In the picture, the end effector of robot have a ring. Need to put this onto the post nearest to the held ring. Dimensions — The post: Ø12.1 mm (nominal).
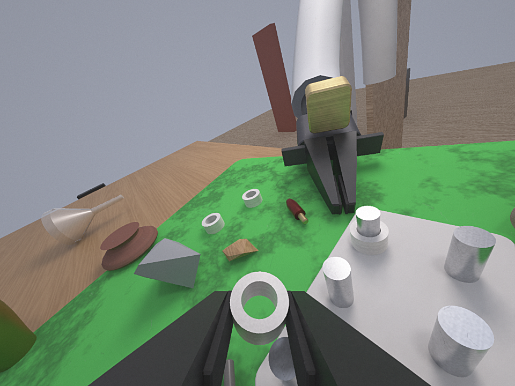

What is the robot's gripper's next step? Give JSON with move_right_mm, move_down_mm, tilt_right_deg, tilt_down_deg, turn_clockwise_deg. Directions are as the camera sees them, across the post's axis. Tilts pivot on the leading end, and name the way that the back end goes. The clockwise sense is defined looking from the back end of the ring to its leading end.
{"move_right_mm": 6.5, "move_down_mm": 11.7, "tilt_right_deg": -18, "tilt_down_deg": -4, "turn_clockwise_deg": 0}
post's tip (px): [284, 357]
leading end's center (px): [259, 312]
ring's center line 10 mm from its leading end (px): [259, 300]
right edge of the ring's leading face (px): [285, 311]
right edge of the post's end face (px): [301, 354]
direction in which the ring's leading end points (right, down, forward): [0.00, 0.81, 0.59]
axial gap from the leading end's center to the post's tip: 8.9 mm
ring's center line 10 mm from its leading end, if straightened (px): [250, 299]
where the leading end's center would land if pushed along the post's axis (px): [266, 323]
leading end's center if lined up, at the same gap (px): [278, 347]
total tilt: 19°
